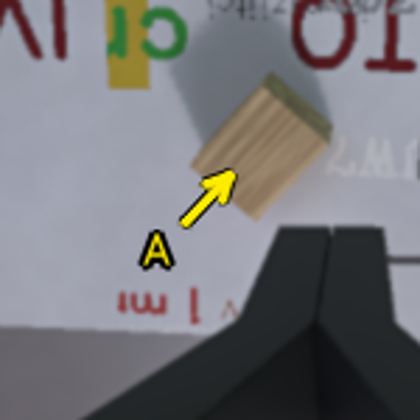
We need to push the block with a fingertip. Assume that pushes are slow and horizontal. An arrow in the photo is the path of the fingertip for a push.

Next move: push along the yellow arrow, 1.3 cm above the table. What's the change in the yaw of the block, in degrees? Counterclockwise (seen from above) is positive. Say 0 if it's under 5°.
0
